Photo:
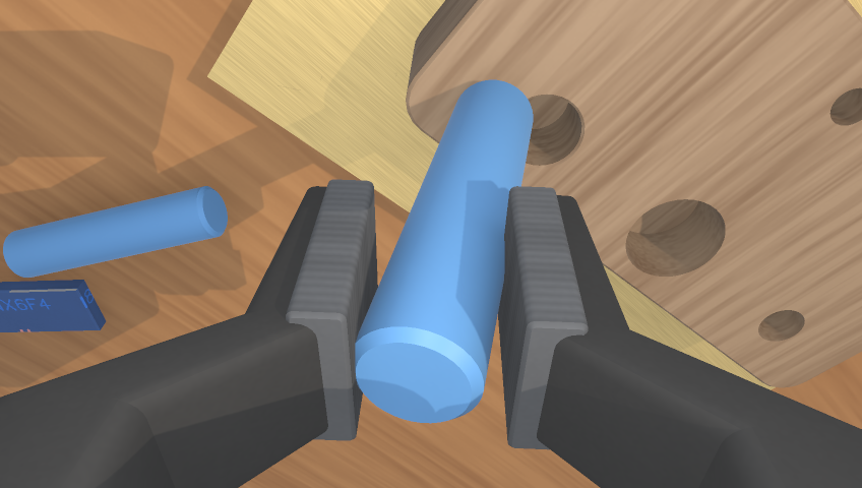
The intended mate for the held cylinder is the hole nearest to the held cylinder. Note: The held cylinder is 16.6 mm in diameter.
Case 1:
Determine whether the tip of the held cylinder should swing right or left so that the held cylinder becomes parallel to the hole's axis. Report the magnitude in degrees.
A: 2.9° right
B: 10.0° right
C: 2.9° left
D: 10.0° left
D
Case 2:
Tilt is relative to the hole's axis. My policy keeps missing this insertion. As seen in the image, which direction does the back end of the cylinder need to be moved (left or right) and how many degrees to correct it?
Right, 10.0 degrees
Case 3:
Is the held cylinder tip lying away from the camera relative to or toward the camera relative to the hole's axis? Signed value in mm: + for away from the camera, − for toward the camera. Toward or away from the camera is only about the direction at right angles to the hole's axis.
-7.9
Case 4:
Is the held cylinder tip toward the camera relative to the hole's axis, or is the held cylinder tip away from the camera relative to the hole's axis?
Toward
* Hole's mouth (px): (543, 133)
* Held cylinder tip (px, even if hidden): (494, 115)
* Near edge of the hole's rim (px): (537, 97)
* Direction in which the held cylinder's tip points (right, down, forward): [0.21, -0.60, 0.78]
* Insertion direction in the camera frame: [0.03, -0.60, 0.80]
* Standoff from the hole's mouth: 2.6 mm
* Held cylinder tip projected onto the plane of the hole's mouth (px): (493, 109)
